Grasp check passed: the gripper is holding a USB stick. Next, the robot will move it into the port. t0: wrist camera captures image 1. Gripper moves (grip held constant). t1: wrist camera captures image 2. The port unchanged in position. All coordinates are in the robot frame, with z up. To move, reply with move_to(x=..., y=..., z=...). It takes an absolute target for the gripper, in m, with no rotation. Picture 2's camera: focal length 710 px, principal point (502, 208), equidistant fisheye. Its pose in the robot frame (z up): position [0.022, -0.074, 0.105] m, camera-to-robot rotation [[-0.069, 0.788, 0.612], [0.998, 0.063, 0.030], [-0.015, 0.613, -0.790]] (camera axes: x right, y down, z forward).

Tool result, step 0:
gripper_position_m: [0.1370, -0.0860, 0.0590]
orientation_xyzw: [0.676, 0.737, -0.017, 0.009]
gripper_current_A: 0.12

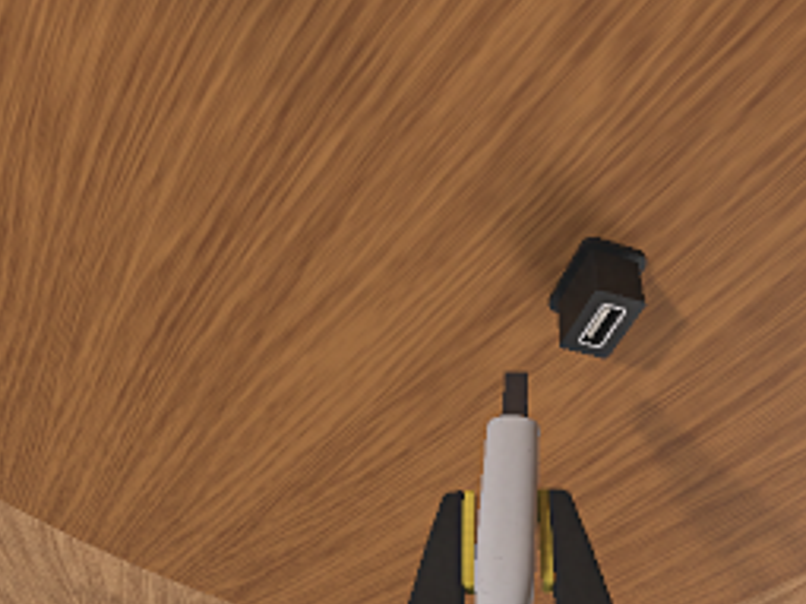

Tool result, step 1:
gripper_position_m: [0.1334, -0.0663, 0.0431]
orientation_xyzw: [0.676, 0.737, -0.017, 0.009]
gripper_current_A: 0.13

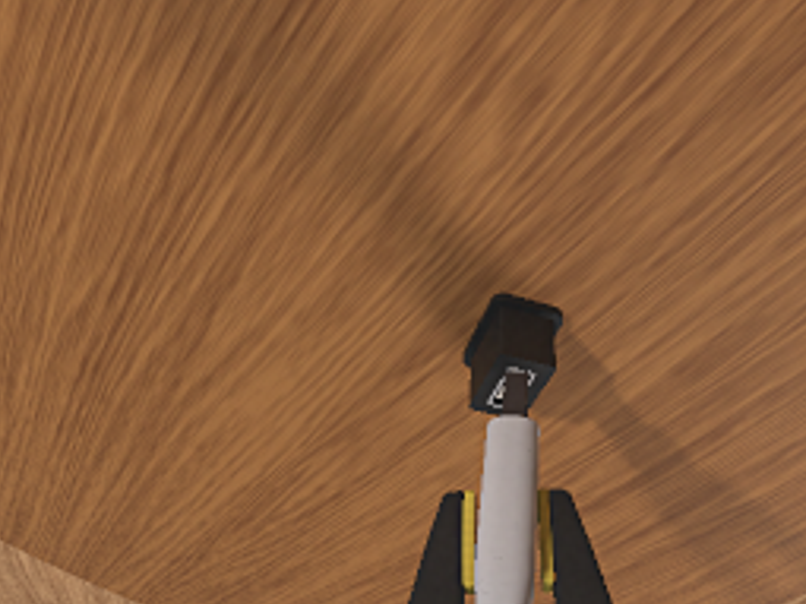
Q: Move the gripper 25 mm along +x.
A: move_to(x=0.1584, y=-0.0663, z=0.0431)
